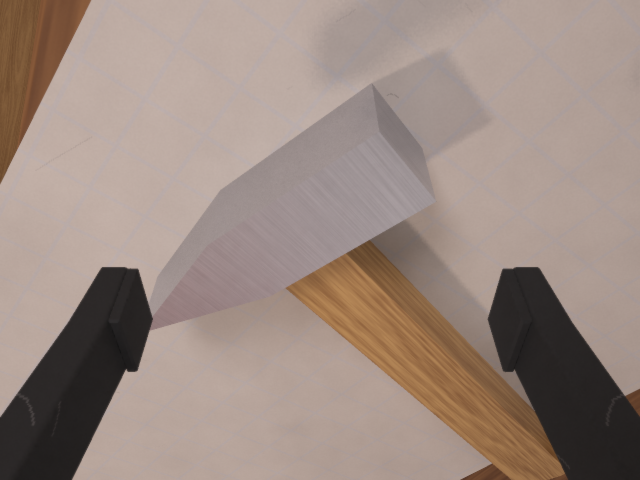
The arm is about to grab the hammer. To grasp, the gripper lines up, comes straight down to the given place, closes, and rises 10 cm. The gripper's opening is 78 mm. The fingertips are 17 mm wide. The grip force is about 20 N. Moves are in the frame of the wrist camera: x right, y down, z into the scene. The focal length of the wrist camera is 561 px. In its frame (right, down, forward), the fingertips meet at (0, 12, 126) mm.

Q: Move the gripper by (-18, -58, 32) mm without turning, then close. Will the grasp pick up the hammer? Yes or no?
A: No
